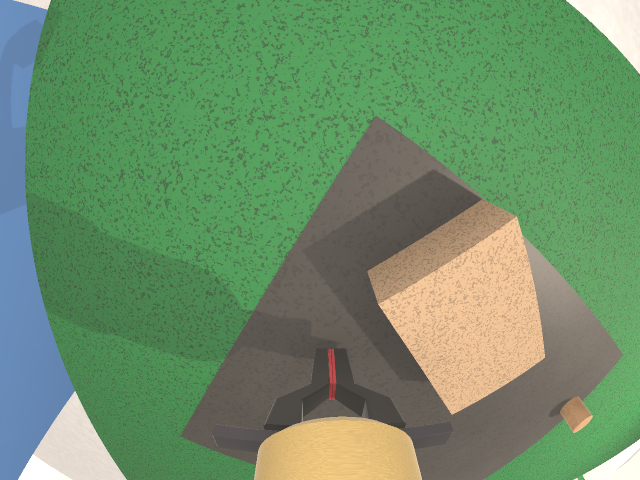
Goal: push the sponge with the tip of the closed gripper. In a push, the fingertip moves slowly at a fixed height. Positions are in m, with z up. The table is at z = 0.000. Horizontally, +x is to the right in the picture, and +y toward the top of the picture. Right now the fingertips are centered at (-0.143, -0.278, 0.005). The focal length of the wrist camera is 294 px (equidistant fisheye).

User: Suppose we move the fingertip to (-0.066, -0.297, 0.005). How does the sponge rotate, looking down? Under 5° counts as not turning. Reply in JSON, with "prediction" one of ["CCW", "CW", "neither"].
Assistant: {"prediction": "CCW"}
